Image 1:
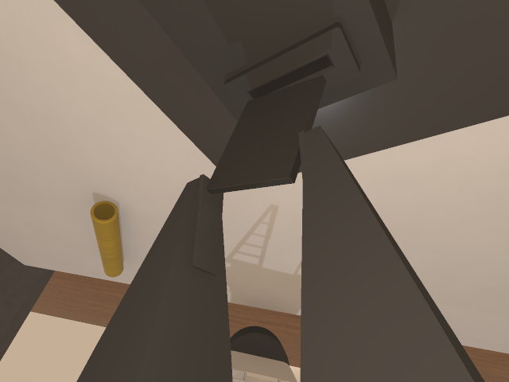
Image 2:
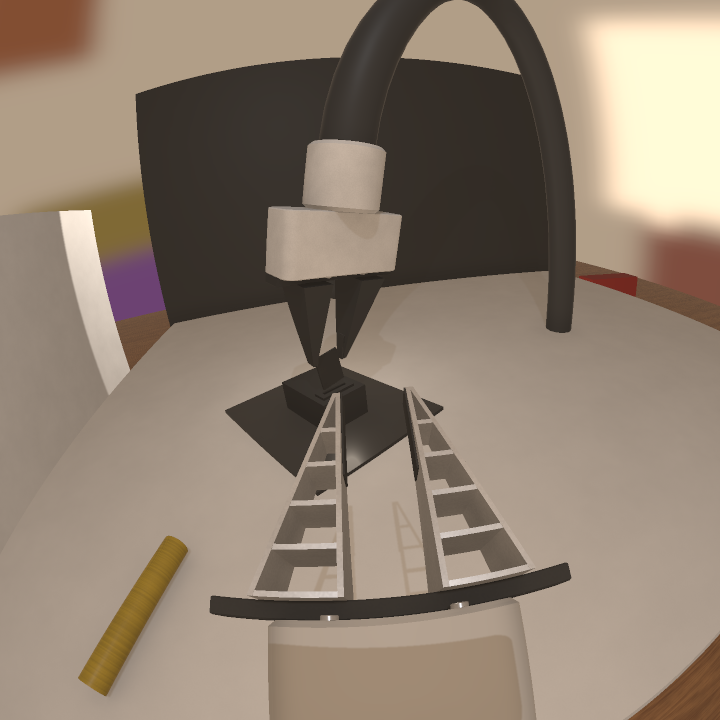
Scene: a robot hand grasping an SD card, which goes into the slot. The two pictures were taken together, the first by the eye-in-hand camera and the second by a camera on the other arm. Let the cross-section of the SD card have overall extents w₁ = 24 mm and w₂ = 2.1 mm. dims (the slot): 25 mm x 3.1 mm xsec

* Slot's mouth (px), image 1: [287, 81]
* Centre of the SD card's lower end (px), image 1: [284, 91]
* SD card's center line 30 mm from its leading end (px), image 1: [248, 179]
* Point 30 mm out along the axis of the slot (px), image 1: [268, 159]
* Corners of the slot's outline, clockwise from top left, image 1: [247, 93], [326, 56], [331, 66], [253, 101]
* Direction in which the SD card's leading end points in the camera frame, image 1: [0.31, -0.81, 0.50]
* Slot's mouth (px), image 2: [334, 388]
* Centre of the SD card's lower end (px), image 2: [333, 383]
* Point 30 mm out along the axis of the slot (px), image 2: [330, 358]
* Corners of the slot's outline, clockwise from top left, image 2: [322, 393], [343, 382], [345, 383], [324, 394]
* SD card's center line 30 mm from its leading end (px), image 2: [325, 355]
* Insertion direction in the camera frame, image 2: [0.10, 0.91, 0.40]
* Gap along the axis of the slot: 5.1 mm
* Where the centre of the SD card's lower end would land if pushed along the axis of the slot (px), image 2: [334, 388]
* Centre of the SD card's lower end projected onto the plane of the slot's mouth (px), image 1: [286, 80]

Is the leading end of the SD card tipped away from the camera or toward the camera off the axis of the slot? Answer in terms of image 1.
Toward

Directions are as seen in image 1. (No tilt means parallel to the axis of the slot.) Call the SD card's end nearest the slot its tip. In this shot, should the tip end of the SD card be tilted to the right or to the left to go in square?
It should be tilted to the left.

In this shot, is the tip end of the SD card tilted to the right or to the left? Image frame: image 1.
It's tilted to the right.

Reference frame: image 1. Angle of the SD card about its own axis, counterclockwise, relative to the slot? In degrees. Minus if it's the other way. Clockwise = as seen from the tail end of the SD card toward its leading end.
0

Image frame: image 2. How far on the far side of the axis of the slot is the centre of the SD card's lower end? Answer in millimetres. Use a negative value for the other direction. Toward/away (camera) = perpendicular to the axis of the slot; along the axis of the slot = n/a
0.1
